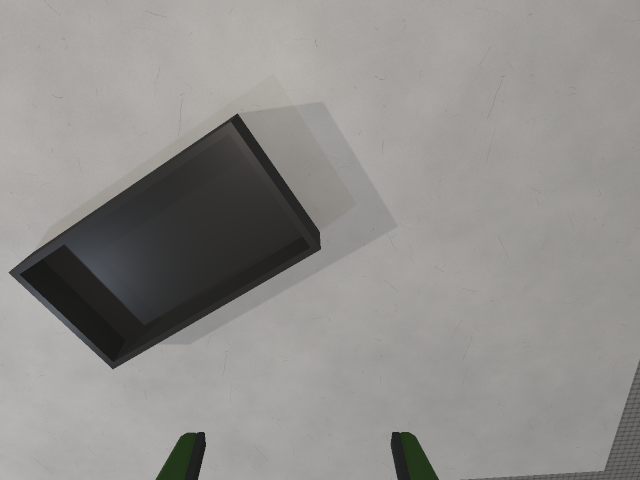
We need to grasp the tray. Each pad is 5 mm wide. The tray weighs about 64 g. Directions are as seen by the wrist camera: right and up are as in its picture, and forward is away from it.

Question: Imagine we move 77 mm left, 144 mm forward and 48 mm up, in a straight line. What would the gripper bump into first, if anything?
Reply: The tray

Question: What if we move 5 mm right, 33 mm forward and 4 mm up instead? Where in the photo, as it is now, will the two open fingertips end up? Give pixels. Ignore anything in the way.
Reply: (242, 384) and (389, 384)

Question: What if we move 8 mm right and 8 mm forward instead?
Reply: (239, 425) and (412, 425)
